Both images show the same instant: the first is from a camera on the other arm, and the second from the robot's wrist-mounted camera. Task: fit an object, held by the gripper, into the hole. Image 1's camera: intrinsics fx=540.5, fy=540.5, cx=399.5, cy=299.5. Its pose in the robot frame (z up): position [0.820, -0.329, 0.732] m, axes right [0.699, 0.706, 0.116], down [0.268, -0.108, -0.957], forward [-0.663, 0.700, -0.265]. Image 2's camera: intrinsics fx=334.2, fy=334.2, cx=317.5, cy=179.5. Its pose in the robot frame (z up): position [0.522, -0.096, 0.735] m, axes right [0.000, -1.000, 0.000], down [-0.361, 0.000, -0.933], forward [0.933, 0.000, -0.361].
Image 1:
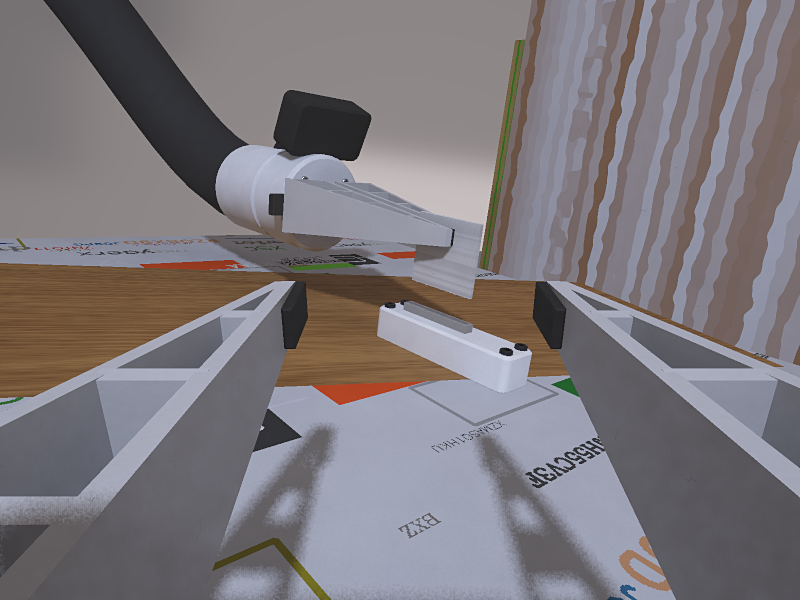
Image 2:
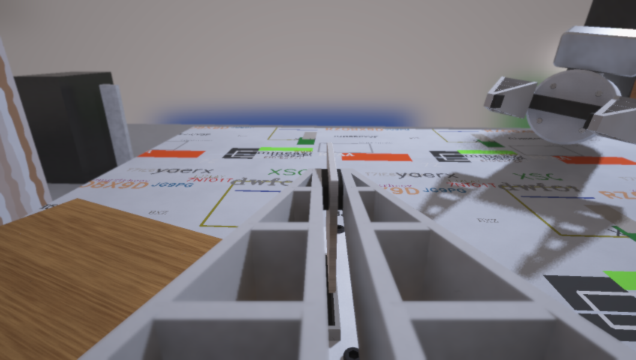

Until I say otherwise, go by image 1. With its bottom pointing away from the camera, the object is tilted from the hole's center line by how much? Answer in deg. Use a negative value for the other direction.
0
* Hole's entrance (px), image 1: [437, 312]
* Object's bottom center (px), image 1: [440, 288]
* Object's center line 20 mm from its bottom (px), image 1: [445, 253]
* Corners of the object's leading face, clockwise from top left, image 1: [411, 279], [414, 279], [471, 299], [469, 299]
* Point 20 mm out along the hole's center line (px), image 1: [442, 278]
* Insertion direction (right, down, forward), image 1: [-0.12, 0.96, 0.27]
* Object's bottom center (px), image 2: [330, 256]
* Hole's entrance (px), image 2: [329, 285]
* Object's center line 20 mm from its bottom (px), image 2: [330, 210]
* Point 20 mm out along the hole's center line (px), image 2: [330, 242]
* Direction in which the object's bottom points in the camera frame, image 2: [0.00, 0.93, 0.36]
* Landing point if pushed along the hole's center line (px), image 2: [329, 285]
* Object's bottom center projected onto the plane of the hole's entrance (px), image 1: [437, 312]
